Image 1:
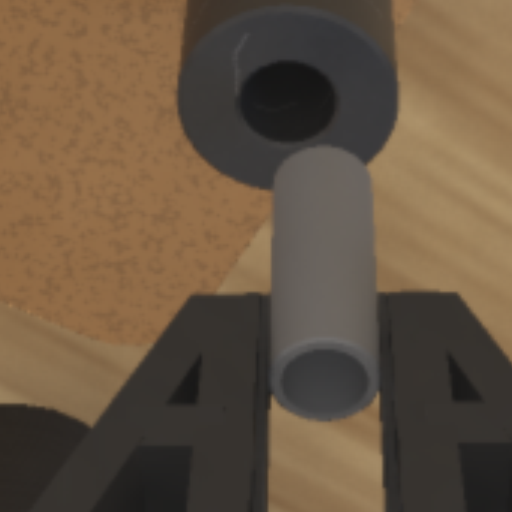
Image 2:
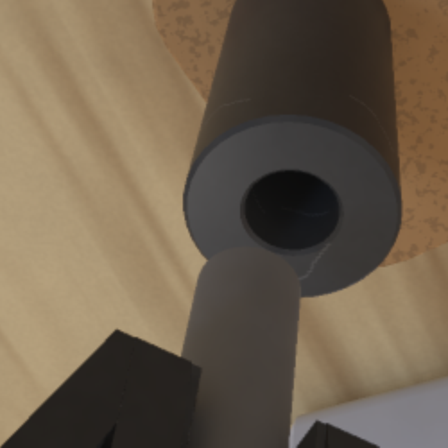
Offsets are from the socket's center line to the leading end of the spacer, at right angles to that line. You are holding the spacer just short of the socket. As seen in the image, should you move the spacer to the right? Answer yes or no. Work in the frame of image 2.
Yes

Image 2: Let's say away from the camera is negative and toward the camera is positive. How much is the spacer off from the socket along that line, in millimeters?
+1.0 mm

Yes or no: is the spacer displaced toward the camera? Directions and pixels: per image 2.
Yes

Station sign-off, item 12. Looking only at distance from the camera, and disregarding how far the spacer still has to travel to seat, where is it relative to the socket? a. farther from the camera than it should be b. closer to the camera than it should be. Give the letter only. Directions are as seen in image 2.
b
